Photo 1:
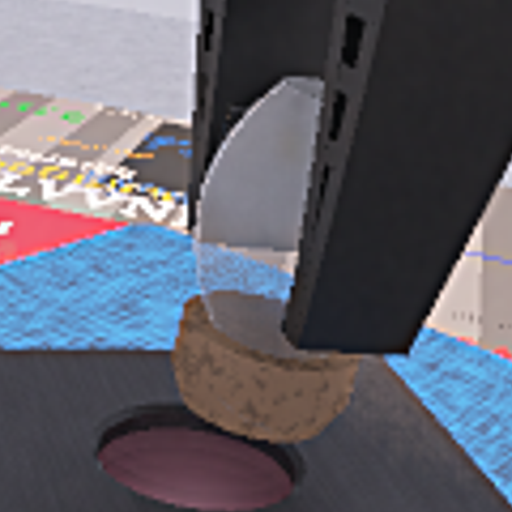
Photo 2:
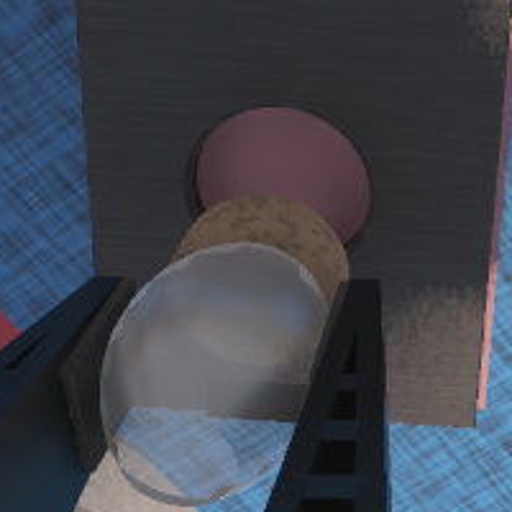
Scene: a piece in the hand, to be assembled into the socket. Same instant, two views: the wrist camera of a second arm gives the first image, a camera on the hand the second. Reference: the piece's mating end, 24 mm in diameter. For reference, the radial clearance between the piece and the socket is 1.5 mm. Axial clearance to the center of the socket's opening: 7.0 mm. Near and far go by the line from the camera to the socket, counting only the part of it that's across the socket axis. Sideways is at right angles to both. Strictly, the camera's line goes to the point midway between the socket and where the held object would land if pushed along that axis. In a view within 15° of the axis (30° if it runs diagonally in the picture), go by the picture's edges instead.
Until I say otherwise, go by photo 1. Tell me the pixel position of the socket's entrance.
(198, 453)
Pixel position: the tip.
(252, 404)
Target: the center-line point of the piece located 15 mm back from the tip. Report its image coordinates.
(280, 301)
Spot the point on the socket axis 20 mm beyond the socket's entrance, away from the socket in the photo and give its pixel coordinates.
(221, 315)
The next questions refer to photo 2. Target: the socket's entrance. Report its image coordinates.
(279, 193)
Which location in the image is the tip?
(273, 253)
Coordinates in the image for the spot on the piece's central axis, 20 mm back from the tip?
(236, 334)
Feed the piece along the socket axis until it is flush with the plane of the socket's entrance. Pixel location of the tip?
(283, 232)
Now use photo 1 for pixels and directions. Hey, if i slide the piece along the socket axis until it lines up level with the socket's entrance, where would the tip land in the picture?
(243, 450)
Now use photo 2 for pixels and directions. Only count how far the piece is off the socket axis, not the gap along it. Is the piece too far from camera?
Yes
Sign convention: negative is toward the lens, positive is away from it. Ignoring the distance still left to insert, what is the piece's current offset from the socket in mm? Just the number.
5.7
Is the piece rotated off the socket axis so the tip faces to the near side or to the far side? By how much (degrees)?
5° to the near side
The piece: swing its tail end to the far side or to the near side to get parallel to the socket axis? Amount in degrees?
5° to the near side
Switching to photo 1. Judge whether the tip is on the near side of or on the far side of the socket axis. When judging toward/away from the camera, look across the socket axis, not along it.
Far side
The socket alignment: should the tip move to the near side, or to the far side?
Near side
